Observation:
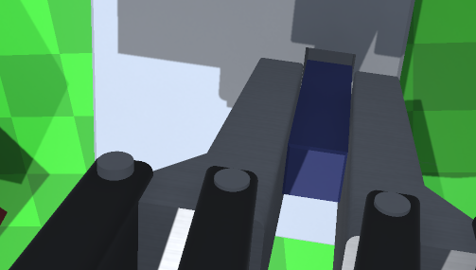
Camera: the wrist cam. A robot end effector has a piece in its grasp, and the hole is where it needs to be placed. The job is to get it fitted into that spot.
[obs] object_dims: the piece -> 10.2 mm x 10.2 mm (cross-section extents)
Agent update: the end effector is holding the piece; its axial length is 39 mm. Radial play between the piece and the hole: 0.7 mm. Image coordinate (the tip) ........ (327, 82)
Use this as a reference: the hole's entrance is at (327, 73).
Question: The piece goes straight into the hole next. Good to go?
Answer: Yes. It's lined up and straight, so guide it straight in.
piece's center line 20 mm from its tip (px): (321, 123)
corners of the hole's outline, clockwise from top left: (305, 47), (356, 54), (348, 99), (300, 92)
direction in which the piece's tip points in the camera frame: [0.10, -0.39, 0.91]
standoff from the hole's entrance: 5 mm
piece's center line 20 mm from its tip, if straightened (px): (320, 123)
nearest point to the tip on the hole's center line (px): (326, 81)
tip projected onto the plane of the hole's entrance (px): (328, 74)
